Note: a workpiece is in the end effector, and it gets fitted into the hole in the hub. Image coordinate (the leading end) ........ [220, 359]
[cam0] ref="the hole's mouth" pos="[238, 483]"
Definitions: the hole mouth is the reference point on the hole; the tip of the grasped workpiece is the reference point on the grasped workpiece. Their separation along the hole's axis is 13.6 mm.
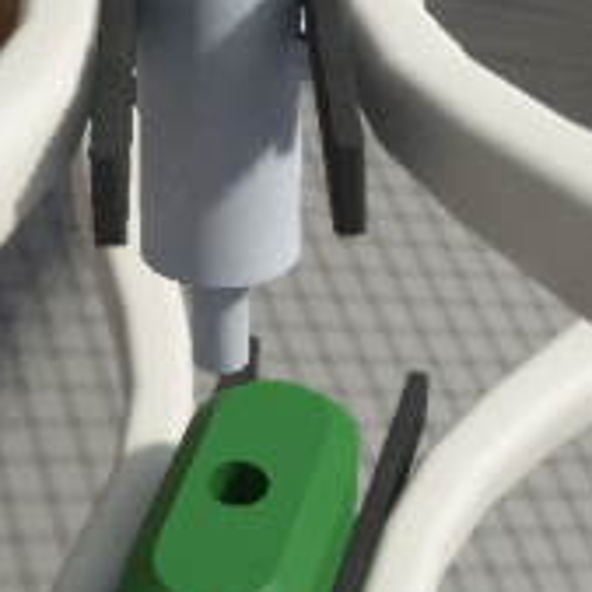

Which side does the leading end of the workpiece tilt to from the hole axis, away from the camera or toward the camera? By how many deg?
11° toward

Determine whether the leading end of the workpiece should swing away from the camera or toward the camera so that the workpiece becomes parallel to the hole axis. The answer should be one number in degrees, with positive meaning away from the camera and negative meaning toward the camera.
11

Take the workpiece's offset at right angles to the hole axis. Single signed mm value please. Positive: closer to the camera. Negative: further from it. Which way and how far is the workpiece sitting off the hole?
1.8
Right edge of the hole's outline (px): [269, 484]
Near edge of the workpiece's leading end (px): [219, 375]
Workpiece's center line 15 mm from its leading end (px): [219, 165]
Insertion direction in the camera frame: [-0.01, 0.87, 0.50]
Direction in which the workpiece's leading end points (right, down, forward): [0.00, 0.94, 0.33]
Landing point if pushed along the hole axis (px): [218, 501]
